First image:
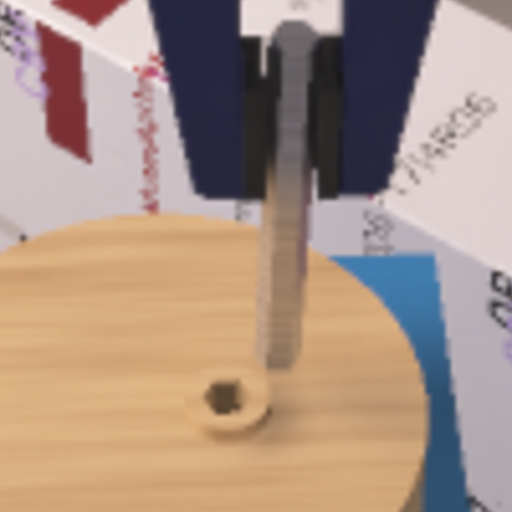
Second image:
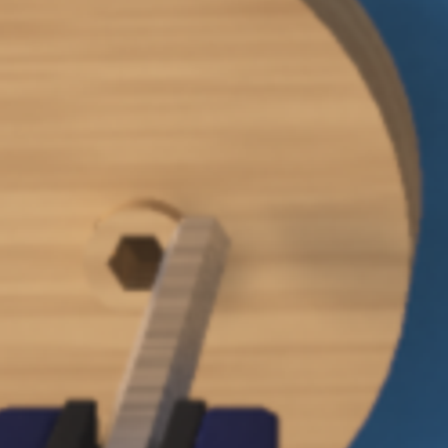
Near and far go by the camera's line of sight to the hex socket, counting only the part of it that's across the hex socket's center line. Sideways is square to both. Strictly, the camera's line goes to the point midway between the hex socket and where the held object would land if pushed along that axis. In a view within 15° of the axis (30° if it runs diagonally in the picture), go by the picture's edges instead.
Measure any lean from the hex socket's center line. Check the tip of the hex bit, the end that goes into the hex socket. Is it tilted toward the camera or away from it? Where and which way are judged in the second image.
Toward the camera
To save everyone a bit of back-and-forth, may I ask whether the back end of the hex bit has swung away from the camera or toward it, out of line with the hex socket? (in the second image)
Away
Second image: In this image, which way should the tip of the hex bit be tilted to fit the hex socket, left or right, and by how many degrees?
Right, 4 degrees
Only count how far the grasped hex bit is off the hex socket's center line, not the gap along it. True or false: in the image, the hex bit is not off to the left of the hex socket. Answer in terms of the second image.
True
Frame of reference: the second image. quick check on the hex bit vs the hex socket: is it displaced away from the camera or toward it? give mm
toward the camera, 4.5 mm
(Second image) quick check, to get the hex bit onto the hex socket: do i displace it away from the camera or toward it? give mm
away from the camera, 4.5 mm
